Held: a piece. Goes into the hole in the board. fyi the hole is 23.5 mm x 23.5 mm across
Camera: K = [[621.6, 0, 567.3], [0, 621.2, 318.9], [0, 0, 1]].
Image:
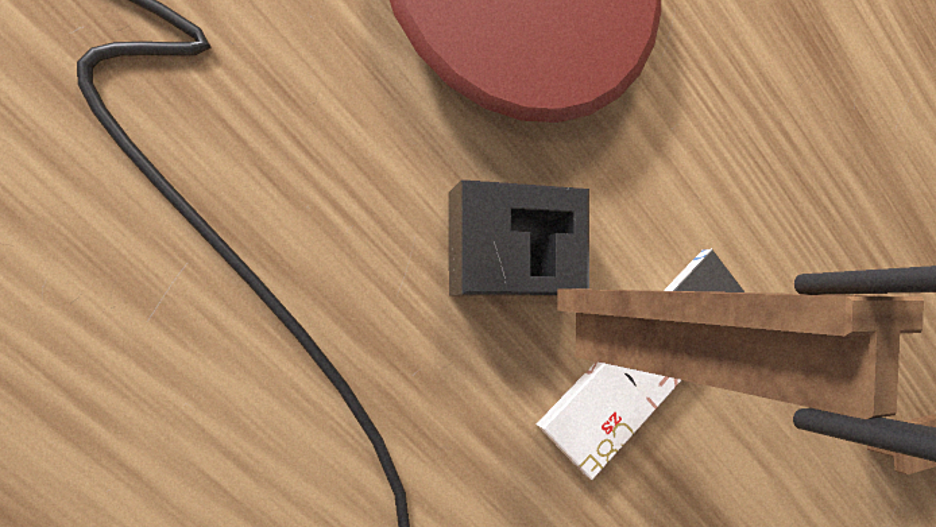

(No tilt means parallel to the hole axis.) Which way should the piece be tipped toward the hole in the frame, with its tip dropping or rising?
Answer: dropping

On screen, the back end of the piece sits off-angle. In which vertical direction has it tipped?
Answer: Down

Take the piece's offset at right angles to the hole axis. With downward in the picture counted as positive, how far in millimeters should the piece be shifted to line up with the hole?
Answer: -28.8 mm

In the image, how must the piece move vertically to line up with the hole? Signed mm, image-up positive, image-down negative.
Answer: +28.8 mm

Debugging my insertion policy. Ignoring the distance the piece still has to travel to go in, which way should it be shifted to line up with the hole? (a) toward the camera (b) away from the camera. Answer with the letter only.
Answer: a

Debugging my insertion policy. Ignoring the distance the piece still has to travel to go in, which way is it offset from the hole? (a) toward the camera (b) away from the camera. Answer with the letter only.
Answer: b

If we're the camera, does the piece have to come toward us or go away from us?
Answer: toward us

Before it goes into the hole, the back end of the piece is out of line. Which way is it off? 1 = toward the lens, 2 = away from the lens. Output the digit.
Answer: 2

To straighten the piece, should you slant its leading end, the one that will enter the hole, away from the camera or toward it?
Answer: away
